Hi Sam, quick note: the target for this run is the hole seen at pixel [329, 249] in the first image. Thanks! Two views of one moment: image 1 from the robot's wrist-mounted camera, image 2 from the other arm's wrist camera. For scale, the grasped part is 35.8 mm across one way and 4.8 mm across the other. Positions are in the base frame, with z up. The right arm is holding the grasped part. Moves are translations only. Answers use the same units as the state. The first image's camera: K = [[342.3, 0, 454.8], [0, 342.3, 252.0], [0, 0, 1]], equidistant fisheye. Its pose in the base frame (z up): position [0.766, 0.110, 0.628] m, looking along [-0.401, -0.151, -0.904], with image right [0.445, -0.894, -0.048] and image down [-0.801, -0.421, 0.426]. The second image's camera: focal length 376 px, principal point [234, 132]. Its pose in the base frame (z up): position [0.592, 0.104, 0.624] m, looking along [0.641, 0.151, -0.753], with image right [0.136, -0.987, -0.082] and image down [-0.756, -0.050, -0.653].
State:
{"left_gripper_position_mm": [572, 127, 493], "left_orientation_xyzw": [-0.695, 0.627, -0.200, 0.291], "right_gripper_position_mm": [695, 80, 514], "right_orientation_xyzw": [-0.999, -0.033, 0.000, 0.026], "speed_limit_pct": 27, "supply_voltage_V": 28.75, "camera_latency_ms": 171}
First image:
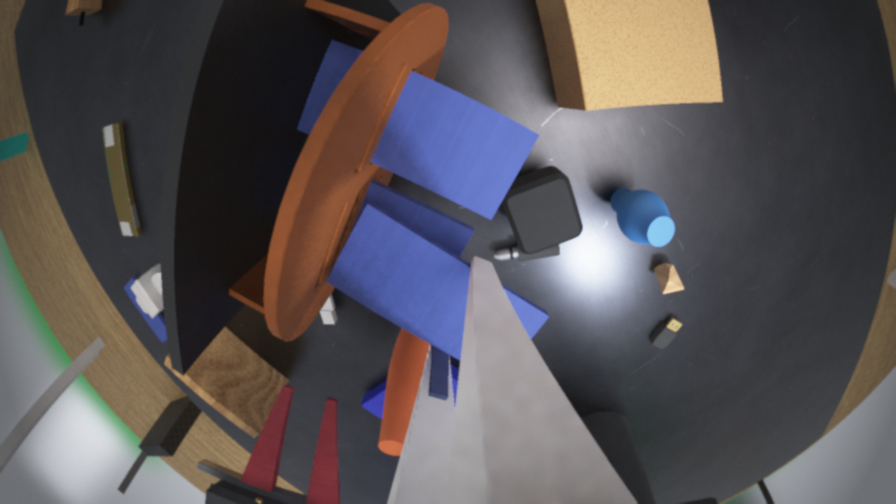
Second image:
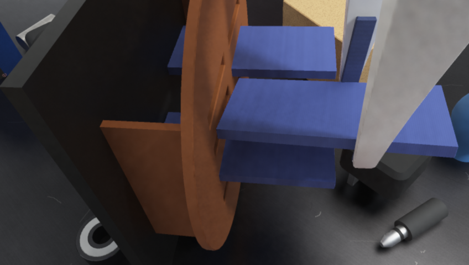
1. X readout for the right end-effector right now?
695

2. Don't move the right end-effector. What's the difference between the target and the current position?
[0, 0, 0]
